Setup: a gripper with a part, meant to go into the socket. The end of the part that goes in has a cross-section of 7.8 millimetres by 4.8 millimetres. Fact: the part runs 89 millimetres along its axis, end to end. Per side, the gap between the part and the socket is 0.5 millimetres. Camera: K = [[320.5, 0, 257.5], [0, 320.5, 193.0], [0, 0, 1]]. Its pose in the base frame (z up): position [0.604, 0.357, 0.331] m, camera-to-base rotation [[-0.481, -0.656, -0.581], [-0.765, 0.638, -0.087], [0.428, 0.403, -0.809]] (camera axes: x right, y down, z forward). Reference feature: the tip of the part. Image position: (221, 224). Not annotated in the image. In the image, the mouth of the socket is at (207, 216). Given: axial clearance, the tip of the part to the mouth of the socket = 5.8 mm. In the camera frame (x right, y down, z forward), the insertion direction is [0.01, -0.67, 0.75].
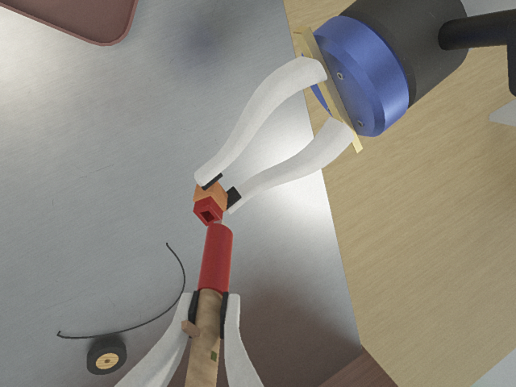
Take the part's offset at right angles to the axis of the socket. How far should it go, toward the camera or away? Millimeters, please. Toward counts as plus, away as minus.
-1.6 mm

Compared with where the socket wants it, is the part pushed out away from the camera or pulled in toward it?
Pulled in

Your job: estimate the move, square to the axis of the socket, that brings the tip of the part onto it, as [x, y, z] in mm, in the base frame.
[4.0, 6.4, -3.6]

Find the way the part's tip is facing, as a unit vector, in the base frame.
[0.00, -0.50, -0.87]

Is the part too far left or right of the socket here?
right

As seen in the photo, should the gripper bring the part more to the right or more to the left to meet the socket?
It should bring it more to the left.

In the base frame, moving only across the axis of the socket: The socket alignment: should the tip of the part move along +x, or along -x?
+x

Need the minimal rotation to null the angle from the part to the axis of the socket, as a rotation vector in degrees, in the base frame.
[0, 0, 0]

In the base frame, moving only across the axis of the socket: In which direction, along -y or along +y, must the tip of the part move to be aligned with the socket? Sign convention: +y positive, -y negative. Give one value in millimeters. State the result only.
6.4
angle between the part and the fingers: 21°
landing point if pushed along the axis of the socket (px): (222, 216)
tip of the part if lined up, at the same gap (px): (206, 224)
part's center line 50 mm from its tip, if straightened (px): (210, 309)
